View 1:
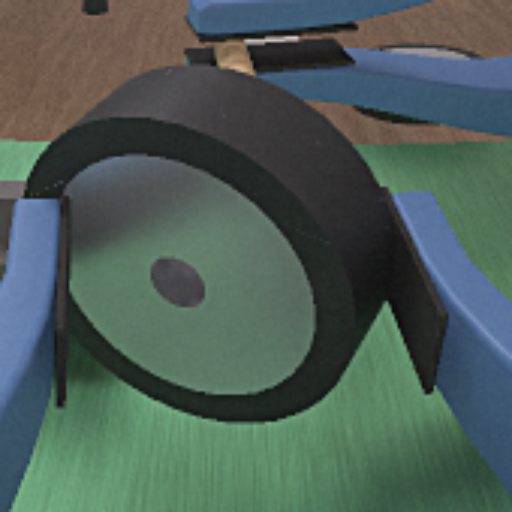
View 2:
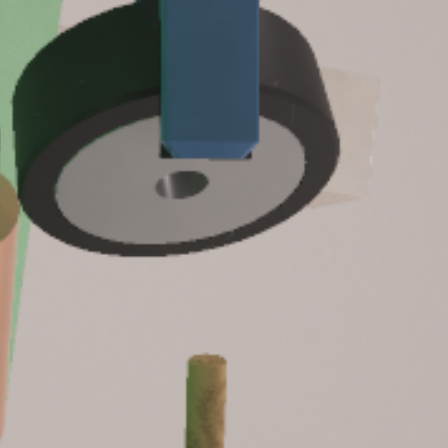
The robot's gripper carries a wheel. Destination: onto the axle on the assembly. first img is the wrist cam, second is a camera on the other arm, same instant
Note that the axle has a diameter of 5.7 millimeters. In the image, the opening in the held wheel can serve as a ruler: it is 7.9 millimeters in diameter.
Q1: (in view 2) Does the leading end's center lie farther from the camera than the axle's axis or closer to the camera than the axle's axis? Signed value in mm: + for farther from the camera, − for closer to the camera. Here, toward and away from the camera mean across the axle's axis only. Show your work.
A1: View 2: leading end at (181, 185), axle at (207, 357)
View 1: leading end at (231, 218), axle at (250, 117)
Let g be the gap along the axis, d the offset away from view 2's camera, and s the offset to the right in view 2
s ≈ -4.1 mm
In view 2 it looks 24.9 mm out along the axis: 0.98 g + 0.22 d = 24.9
In view 1 it looks -6.4 mm across the axis (right is positive): -0.91 d + 0.42 s = -6.4
Solving: g = 24.3 mm, d = 5.1 mm
So: 5.1
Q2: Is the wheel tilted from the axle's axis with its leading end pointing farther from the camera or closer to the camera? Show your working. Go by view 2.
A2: If it were straight, the wheel would be seen about 88° from end-on
It's seen about 120° from end-on
Its back end leans 120 - 88 = 32° farther from the camera, so its leading end points closer to the camera
So: Closer
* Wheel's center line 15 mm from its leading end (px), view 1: (178, 281)
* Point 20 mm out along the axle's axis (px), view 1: (269, 180)
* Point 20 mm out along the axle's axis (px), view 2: (209, 217)
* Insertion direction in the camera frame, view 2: [0.00, 0.99, 0.11]
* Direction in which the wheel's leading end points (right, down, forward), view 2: [0.10, 0.89, -0.44]
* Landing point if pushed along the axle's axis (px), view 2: (179, 349)
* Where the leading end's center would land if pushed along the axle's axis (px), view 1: (213, 137)
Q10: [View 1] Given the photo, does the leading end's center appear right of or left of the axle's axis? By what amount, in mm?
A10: Left, 6.3 mm
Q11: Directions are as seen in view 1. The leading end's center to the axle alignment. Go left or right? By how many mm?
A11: Right, 6.3 mm
